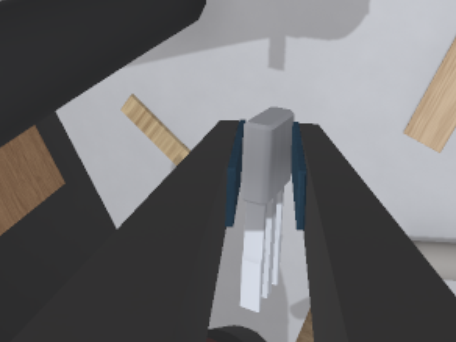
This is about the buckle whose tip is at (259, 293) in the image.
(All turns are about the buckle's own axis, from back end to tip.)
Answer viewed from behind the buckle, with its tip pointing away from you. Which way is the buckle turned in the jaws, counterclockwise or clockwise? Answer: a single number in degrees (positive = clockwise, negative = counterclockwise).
+22
